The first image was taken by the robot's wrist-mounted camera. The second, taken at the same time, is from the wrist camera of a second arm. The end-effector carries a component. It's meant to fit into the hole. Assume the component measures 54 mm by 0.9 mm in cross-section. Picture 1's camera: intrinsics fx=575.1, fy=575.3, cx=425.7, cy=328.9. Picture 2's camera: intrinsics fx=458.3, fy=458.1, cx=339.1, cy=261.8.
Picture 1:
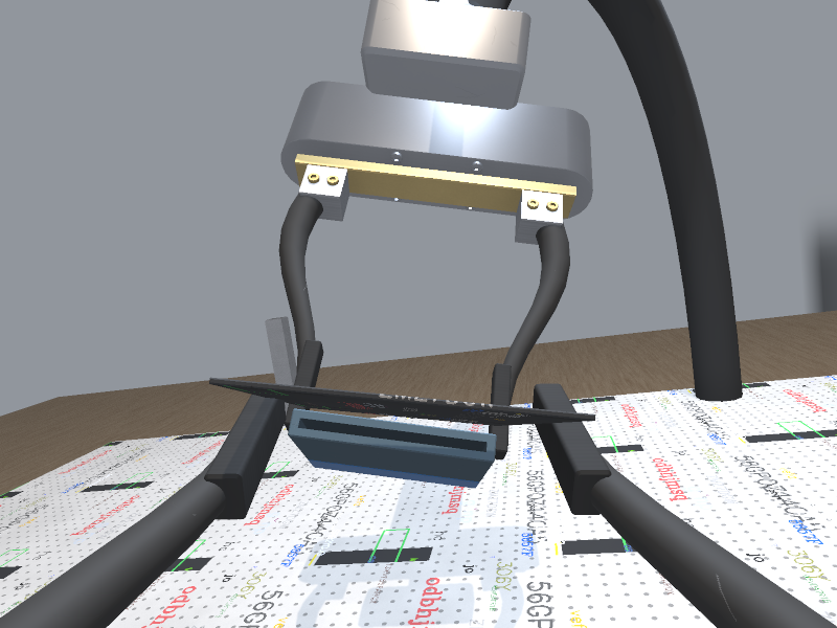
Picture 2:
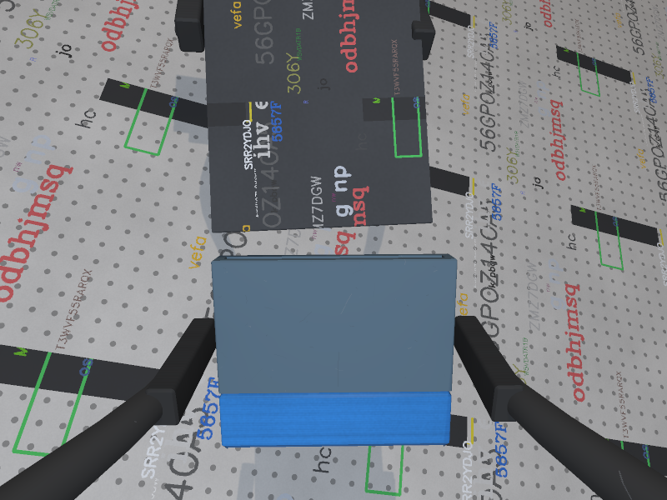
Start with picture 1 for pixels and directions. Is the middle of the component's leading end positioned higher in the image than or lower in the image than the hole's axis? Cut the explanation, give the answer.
higher

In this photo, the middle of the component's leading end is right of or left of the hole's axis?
right

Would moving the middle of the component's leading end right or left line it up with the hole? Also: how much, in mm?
3.2 mm left

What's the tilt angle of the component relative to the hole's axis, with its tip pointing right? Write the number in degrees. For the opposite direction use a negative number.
-1

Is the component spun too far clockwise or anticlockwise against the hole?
anticlockwise

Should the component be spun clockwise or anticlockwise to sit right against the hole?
clockwise

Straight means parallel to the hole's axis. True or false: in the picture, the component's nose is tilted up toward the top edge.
True

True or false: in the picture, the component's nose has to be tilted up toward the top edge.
False

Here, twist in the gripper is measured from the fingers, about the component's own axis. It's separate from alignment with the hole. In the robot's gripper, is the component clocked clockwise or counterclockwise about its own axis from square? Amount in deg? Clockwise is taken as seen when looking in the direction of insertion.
6 degrees clockwise
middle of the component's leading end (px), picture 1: [403, 415]
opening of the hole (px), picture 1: [392, 434]
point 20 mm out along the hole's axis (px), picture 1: [390, 416]
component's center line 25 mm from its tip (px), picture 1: [403, 412]
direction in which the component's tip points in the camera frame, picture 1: [-0.04, 0.17, 0.98]
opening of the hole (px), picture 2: [334, 257]
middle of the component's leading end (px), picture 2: [323, 228]
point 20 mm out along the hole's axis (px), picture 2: [334, 178]
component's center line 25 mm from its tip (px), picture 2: [318, 127]
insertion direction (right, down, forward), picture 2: [0.01, 0.98, 0.19]
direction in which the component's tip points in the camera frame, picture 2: [0.05, 1.00, -0.05]
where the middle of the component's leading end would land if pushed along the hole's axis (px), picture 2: [323, 260]
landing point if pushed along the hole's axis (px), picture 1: [403, 422]

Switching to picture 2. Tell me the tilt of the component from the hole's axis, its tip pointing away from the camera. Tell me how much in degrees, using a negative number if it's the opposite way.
-14

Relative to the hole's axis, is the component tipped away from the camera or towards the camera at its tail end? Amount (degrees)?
14 degrees away
